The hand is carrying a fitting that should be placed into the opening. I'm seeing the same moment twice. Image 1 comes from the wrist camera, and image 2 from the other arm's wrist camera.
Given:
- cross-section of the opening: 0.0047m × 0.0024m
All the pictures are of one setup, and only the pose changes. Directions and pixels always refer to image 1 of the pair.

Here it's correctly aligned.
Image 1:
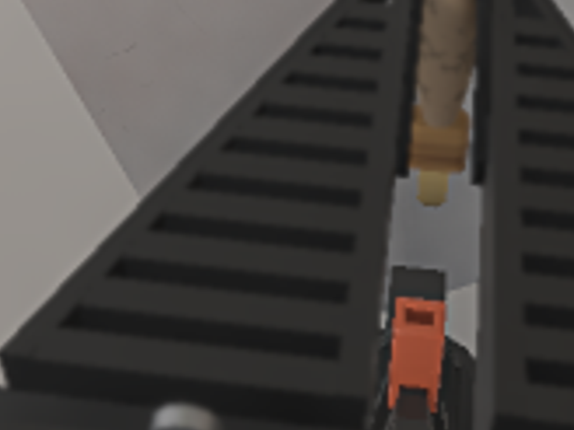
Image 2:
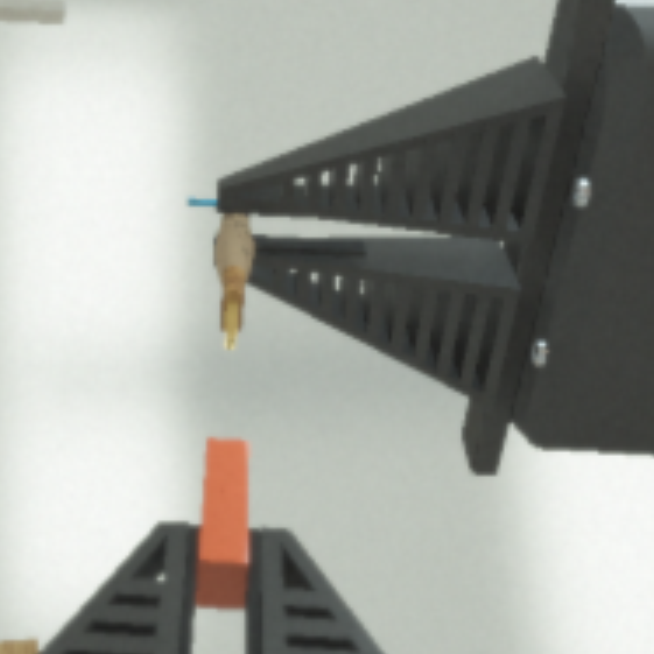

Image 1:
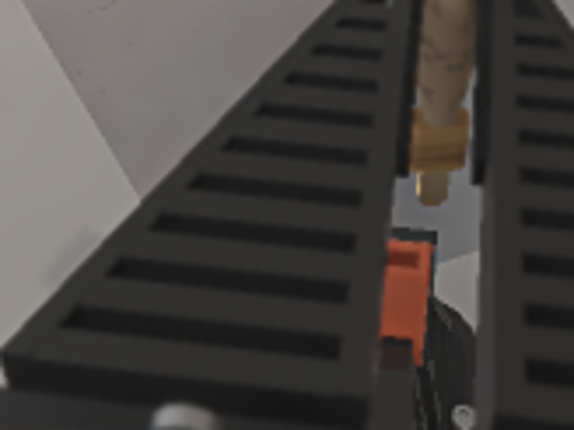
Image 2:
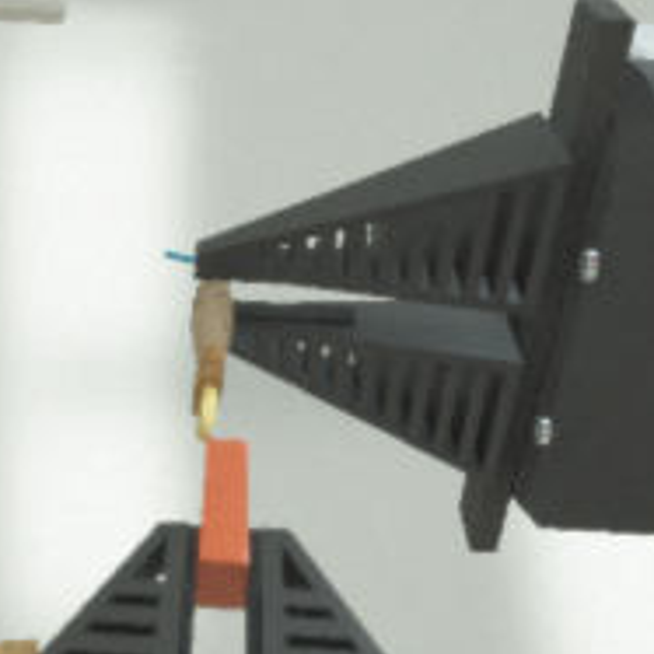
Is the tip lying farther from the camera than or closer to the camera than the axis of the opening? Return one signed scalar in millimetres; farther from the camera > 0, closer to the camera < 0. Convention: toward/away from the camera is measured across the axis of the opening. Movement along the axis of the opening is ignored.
3

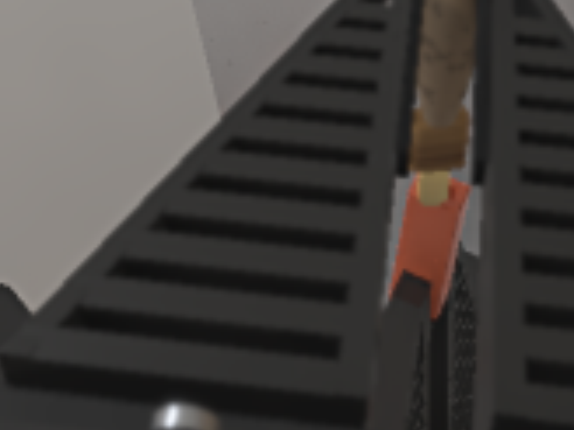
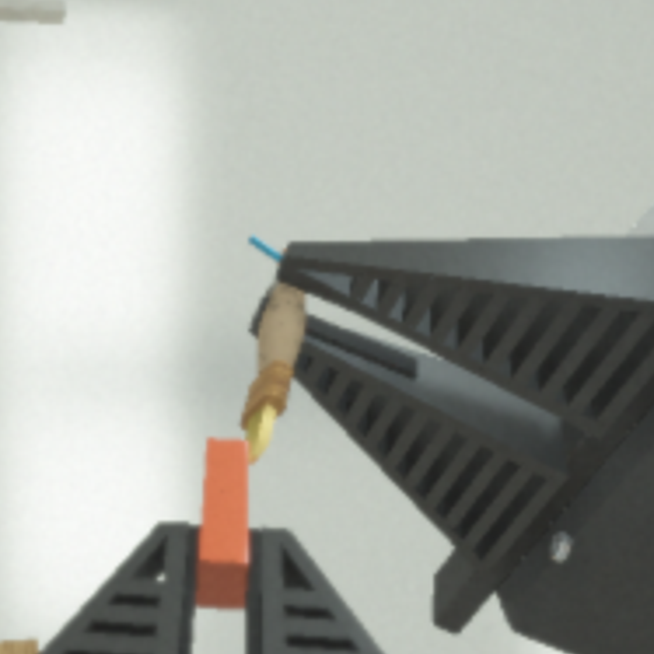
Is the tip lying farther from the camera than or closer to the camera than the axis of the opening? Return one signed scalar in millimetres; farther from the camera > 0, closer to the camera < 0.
-4

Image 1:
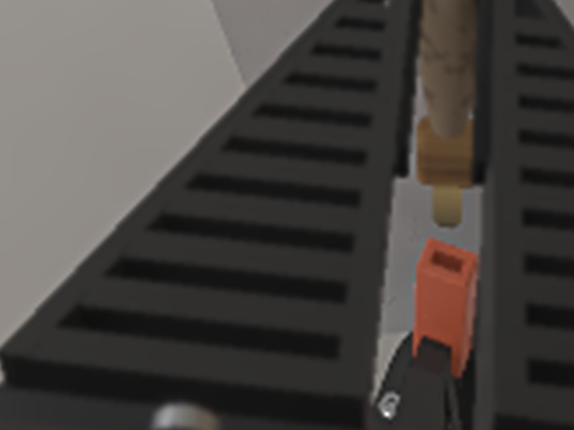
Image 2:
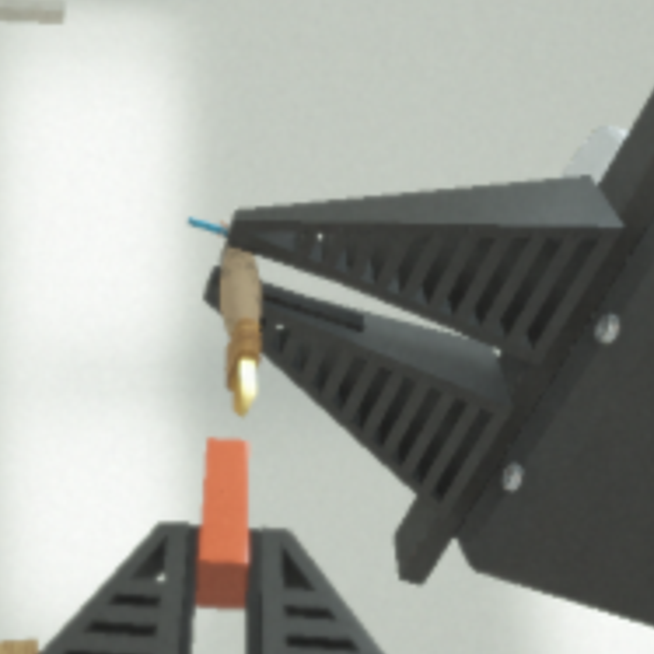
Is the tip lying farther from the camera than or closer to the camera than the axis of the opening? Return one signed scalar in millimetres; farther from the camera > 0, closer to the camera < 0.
-2

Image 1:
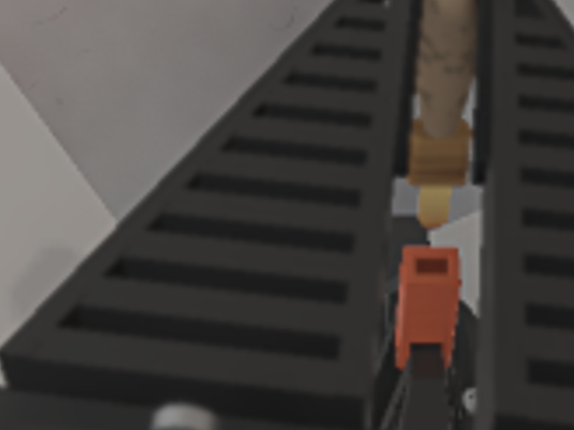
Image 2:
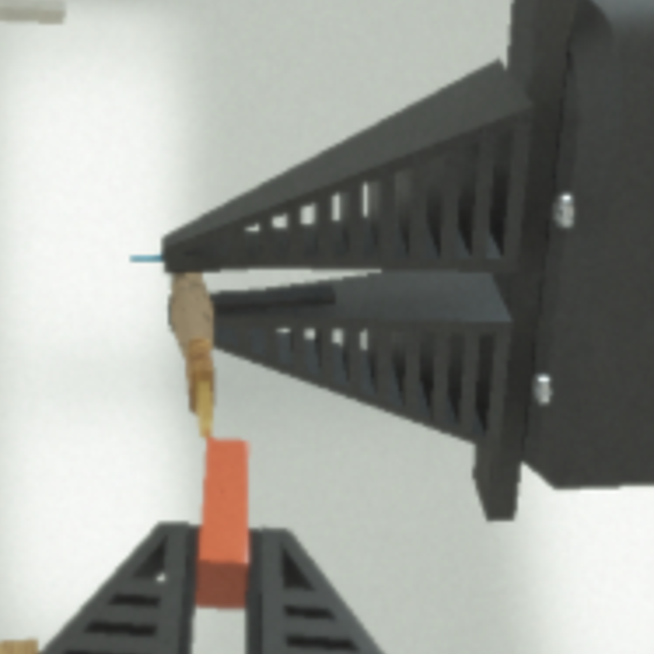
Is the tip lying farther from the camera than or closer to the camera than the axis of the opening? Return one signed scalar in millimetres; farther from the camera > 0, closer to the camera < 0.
3

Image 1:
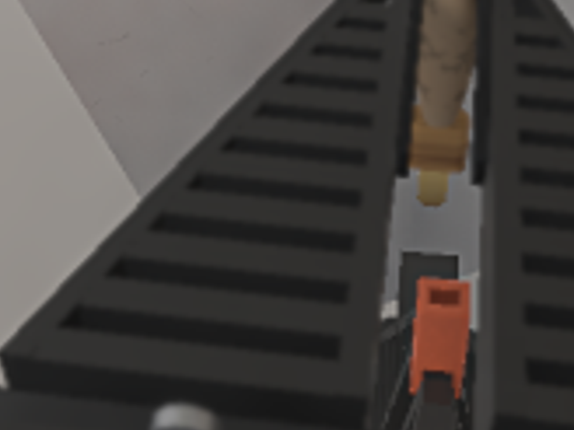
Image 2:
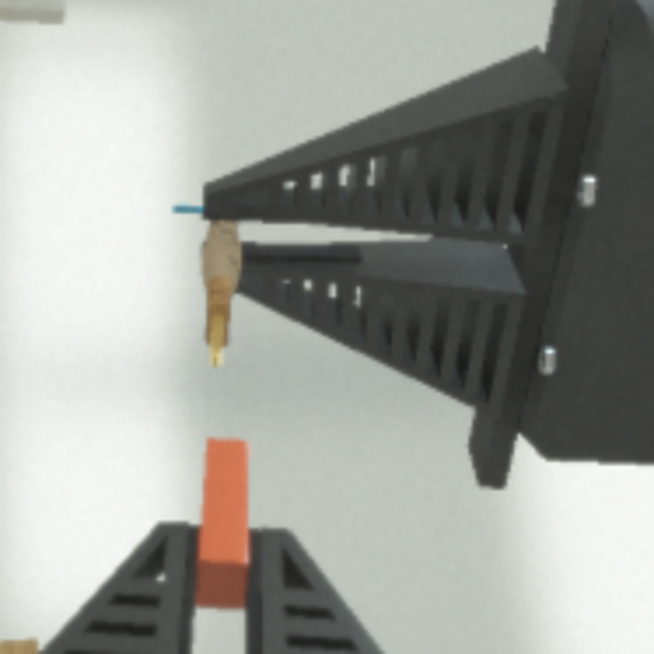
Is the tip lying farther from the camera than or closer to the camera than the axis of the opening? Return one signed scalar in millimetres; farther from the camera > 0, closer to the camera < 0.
2
